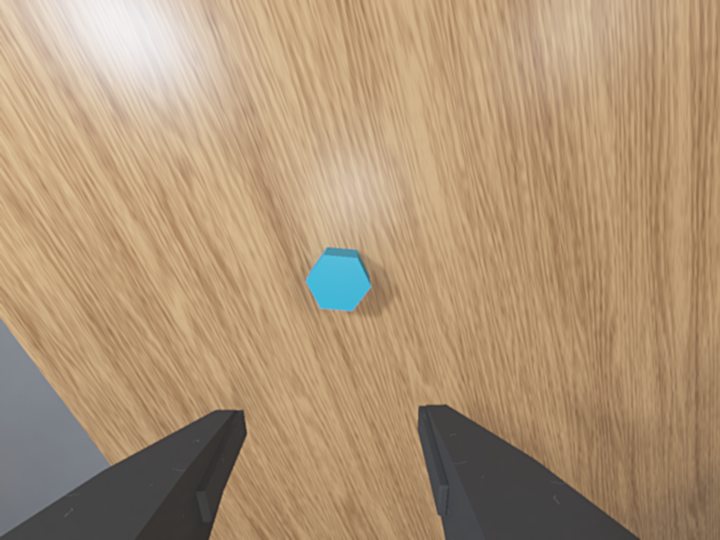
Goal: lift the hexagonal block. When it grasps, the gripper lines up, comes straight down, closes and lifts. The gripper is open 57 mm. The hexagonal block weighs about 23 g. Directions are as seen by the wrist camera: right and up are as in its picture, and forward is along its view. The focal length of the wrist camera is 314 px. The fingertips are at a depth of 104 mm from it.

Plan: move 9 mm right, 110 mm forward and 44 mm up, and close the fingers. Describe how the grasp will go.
A finger hits the hexagonal block on the way in.

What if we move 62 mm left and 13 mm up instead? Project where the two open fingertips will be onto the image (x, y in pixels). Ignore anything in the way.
(59, 380) and (230, 376)

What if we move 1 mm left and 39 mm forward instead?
(274, 380) and (399, 377)

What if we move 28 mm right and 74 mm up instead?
(330, 197) and (501, 194)

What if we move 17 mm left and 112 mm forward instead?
(280, 342) and (363, 341)
